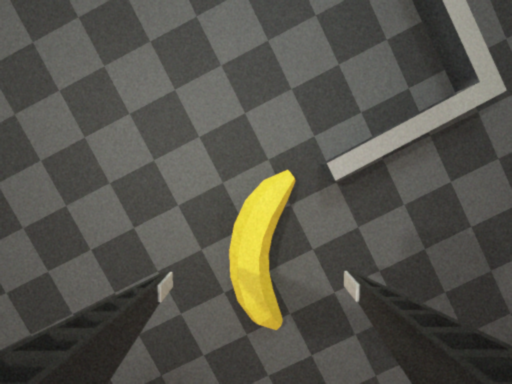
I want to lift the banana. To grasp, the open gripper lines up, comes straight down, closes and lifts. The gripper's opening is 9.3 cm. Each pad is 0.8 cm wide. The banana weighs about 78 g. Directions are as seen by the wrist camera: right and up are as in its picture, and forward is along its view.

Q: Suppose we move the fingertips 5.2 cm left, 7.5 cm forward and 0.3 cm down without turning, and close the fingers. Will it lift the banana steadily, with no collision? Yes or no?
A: No

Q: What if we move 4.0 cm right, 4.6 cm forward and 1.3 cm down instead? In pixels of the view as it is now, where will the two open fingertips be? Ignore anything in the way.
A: [248, 274] and [375, 273]

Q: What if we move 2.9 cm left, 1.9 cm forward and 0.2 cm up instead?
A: [136, 265] and [285, 264]
